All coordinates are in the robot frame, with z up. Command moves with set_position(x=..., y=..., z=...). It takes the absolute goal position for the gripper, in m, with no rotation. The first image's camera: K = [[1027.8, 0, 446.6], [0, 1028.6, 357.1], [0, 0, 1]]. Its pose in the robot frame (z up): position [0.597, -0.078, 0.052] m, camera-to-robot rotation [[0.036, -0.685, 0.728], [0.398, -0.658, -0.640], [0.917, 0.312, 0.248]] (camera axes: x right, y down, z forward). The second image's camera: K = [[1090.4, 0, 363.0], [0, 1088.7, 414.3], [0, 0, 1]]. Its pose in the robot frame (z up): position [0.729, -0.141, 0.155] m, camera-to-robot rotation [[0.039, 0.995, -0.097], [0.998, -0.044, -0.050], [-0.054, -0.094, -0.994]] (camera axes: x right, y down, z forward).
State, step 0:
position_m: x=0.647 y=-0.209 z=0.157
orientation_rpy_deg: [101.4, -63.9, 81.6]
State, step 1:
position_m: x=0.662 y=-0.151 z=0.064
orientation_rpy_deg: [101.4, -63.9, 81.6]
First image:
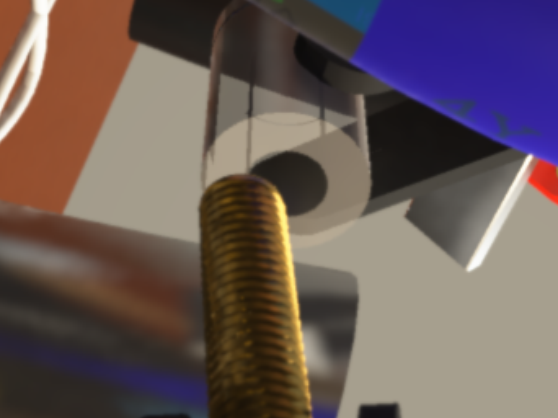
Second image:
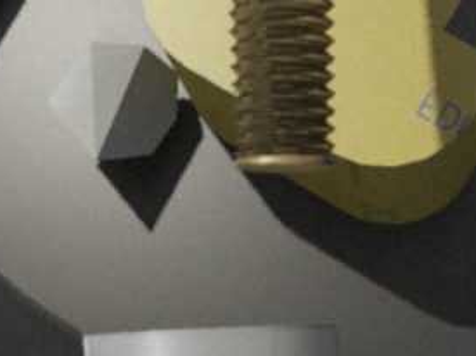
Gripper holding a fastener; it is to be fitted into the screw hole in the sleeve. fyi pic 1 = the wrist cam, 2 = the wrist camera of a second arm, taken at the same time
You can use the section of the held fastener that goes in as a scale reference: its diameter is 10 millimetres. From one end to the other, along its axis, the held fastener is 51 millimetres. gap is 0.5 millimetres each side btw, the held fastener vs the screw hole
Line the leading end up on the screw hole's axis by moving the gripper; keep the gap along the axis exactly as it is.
set_position(x=0.663, y=-0.157, z=0.071)
